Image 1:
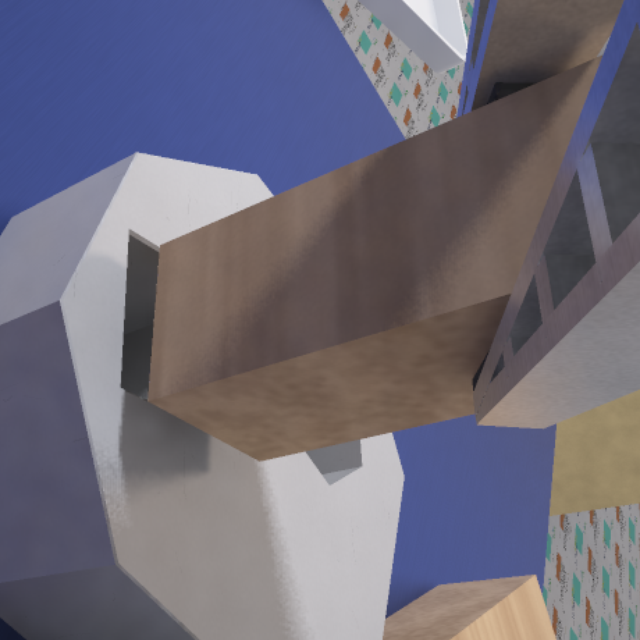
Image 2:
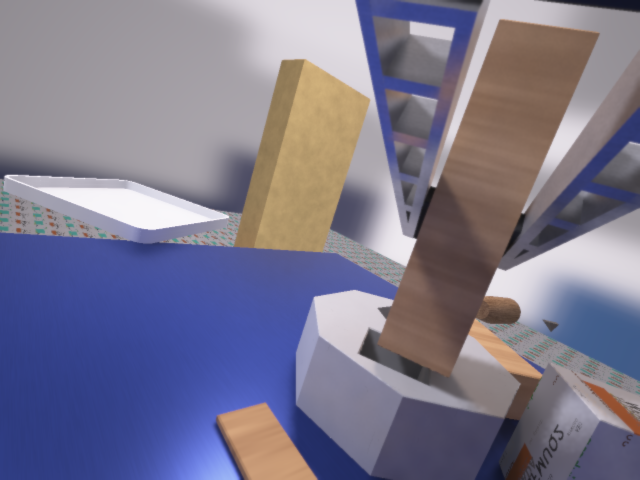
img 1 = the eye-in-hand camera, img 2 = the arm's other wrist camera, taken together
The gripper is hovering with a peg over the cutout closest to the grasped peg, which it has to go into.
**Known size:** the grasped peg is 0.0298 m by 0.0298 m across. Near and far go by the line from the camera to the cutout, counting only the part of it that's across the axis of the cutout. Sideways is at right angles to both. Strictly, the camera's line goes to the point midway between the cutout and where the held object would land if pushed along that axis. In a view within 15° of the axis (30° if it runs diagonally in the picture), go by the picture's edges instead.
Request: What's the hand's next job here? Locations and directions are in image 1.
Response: Turn the peg 3 degrees counterclockwise, as seen from its back end. Shift the peg 4 mm up in the image and 4 mm farther from the camera. Then push it straight in.

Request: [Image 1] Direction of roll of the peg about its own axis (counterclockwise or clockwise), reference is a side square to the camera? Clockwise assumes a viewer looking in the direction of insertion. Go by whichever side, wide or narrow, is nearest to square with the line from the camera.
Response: clockwise
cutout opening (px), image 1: [183, 336]
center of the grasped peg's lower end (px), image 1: [207, 354]
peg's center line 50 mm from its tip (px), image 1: [481, 267]
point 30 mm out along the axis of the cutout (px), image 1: [323, 288]
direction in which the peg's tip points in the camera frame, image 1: [-0.71, 0.30, 0.63]
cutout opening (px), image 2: [396, 353]
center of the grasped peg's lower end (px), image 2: [414, 346]
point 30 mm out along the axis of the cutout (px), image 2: [419, 294]
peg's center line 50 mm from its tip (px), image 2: [456, 242]
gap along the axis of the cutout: 7 mm
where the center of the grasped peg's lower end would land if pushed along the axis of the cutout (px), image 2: [409, 360]
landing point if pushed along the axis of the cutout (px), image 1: [177, 364]
